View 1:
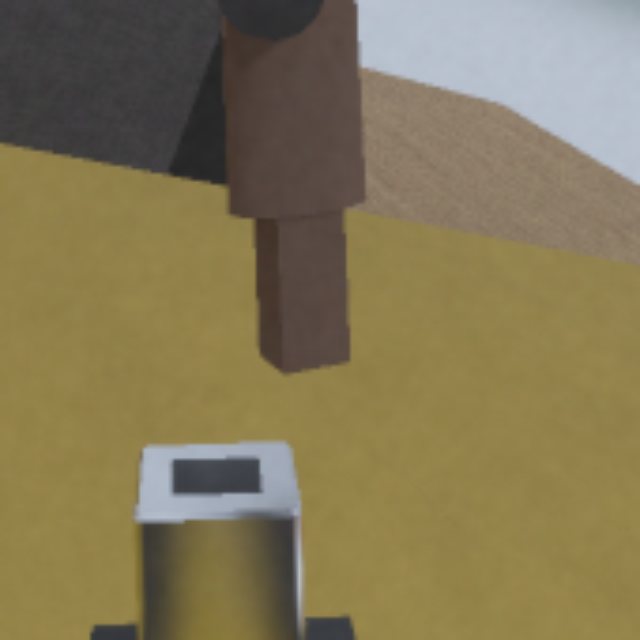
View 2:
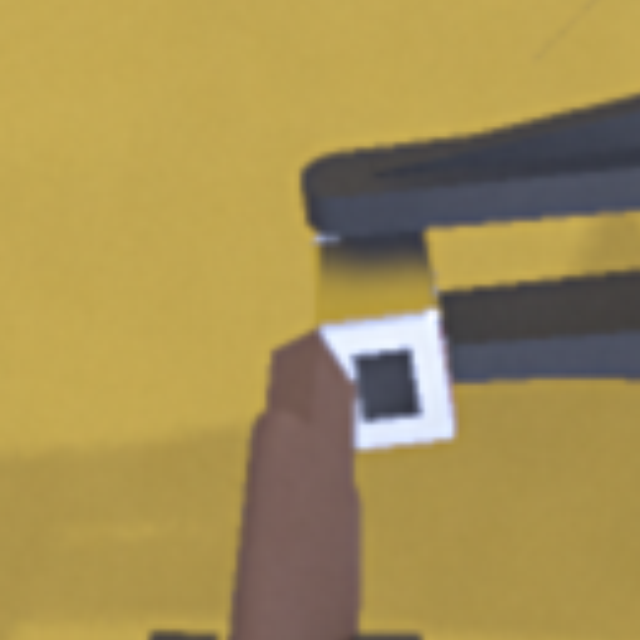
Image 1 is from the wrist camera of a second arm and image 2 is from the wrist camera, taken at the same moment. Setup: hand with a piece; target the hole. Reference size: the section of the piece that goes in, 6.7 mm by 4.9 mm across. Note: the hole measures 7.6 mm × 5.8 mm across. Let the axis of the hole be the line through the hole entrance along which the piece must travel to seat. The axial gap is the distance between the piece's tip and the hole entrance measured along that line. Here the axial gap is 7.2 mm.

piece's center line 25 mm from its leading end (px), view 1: (293, 79)
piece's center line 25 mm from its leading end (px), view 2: (299, 588)
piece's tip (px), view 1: (304, 360)
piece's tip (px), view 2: (314, 365)
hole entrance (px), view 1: (215, 476)
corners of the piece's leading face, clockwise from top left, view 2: (271, 348), (318, 325), (357, 383), (310, 405)
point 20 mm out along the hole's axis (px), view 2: (400, 546)
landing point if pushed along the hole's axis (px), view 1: (307, 440)
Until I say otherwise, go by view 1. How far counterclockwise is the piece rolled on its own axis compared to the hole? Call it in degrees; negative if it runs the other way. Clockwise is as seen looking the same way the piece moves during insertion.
22.2
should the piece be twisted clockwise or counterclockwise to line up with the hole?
clockwise
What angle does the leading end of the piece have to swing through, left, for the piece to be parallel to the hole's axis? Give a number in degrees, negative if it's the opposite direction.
0.0
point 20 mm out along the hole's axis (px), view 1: (207, 241)
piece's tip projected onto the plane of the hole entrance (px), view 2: (313, 315)
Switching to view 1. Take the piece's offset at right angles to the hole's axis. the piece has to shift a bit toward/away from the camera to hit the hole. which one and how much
toward, 6.0 mm
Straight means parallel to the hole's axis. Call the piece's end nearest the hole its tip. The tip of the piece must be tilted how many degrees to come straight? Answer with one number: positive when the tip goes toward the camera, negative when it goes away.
-3.1°
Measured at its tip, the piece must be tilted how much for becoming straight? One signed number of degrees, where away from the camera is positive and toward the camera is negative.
+3.1°
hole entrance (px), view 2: (386, 385)
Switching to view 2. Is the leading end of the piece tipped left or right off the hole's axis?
right
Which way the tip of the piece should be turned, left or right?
It should be turned to the left.
